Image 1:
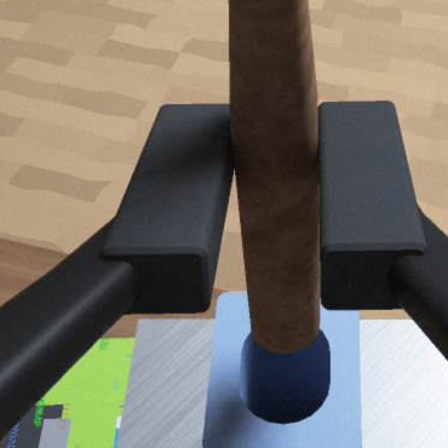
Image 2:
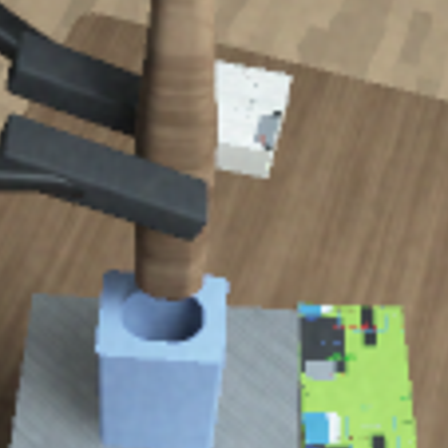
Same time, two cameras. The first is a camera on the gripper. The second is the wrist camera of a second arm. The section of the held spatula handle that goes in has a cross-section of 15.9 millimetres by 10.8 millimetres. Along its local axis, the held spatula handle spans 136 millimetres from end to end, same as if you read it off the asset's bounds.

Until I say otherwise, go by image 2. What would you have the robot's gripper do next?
It's lined up and straight, so guide it straight in.
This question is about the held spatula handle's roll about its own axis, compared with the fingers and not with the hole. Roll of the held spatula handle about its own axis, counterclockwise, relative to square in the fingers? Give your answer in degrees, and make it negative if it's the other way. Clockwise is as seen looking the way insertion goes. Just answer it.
-1
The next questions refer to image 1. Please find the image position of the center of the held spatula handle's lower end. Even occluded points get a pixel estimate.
(286, 323)
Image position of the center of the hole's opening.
(285, 367)
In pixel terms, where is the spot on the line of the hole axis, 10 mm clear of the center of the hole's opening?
(283, 333)
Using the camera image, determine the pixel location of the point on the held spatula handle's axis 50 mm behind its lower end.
(273, 95)
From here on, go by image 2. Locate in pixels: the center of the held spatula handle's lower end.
(168, 288)
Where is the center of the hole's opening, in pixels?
(162, 315)
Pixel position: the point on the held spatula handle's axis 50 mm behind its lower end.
(176, 127)
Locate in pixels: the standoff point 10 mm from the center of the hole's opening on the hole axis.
(164, 290)
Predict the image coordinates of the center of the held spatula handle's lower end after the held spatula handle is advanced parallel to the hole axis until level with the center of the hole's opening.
(167, 317)
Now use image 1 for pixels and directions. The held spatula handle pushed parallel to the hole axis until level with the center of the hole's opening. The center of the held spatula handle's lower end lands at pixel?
(288, 361)
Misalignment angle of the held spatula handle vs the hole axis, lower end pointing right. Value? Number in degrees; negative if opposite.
0
